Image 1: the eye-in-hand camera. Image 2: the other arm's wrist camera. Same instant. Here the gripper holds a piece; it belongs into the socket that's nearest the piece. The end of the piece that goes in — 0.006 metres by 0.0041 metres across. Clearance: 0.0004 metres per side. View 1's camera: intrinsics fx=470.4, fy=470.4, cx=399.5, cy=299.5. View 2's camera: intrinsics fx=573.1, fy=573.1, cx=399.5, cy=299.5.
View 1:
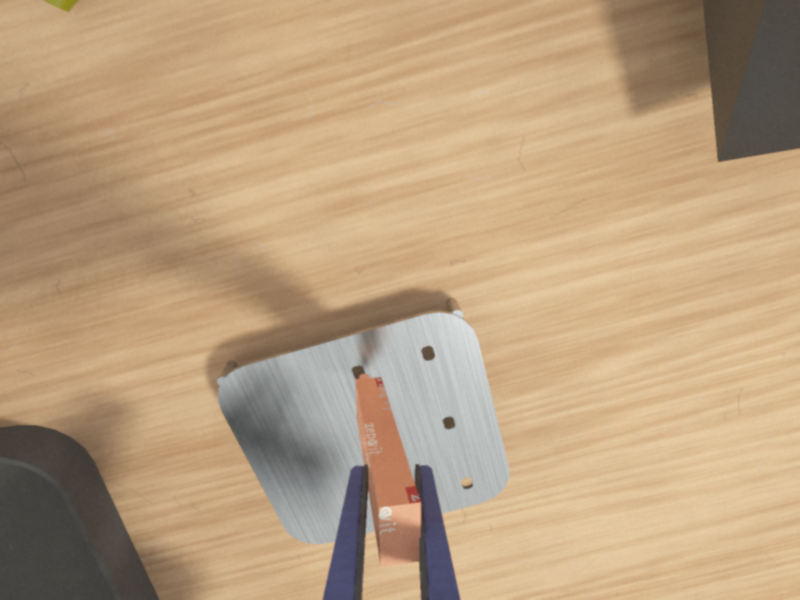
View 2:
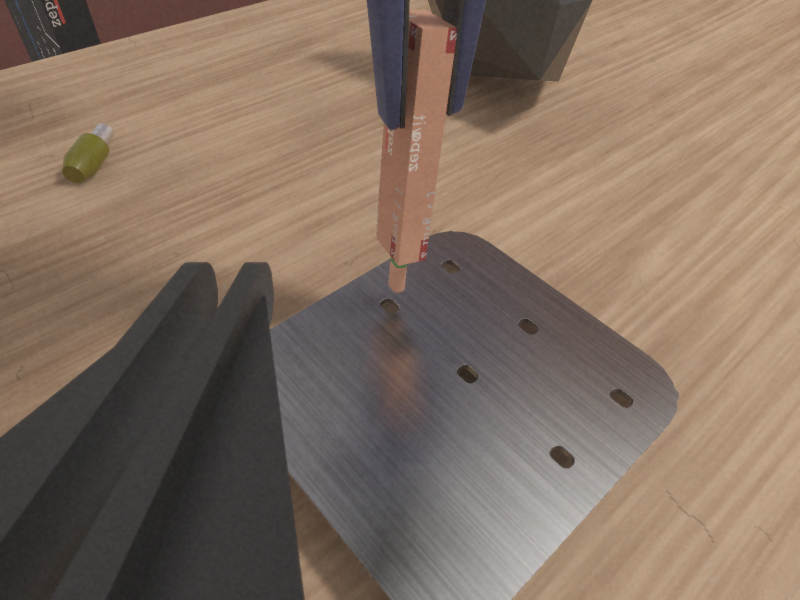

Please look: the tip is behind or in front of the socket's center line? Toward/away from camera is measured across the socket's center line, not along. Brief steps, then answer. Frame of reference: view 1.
View 1: tip at [364, 380], socket at [358, 372]
View 2: tip at [396, 287], socket at [389, 305]
Let g be the gap along the axis, d the offset away from view 1's camera, and s the offset to the right in view 1
s ≈ 2.5 mm
In view 1 it looks 2.9 mm out along the axis: 0.53 g + 0.85 d - 0.01 s = 2.9
In view 2 it looks 6.2 mm out along the axis: 0.66 g - 0.68 d + 0.31 s = 6.2
Solving: g = 7.2 mm, d = -1.0 mm
=> In front
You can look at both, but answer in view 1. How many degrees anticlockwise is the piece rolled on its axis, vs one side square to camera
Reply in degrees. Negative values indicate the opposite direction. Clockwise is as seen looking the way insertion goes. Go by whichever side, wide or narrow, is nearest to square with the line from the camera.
-10
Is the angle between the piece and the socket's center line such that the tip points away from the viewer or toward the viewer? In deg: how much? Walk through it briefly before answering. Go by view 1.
If it were straight, the piece would be seen about 33° from end-on
It's seen about 26° from end-on
Its tail end leans 33 - 26 = 7° toward the viewer, so its tip points away from the viewer
=> 7° away
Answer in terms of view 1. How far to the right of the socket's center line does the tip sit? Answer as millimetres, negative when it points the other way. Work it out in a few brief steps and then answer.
Tip at [364, 380], socket at [358, 372]
Gap along the axis ≈ 7.2 mm
Pushed straight in, it lands at [364, 370]
Its miss has a component of 6.1 px to the right
Scale that way ≈ 2.46 px/mm
Offset = 6.1 / 2.46 = 2.5 mm
=> 2.5
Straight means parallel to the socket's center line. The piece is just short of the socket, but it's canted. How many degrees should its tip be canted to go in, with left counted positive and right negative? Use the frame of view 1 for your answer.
-6°
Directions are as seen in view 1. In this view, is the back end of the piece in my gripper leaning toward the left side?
No
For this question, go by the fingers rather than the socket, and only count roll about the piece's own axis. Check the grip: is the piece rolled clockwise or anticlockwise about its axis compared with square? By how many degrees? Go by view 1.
1° anticlockwise
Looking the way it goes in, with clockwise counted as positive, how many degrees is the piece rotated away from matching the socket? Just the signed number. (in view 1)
+16
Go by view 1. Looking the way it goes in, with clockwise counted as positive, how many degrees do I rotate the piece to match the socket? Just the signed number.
-16
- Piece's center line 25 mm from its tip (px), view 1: [372, 411]
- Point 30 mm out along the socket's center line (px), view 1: [357, 418]
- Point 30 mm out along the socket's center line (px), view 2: [392, 239]
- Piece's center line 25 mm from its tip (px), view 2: [402, 222]
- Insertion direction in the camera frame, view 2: [-0.04, 0.67, 0.74]
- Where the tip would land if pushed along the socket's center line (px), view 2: [395, 301]
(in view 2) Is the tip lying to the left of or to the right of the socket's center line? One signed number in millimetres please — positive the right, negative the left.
1.8
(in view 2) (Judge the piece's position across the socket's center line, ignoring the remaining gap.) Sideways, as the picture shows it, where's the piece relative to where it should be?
Too far right
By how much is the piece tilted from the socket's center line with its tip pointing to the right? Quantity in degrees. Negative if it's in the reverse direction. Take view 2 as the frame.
-2
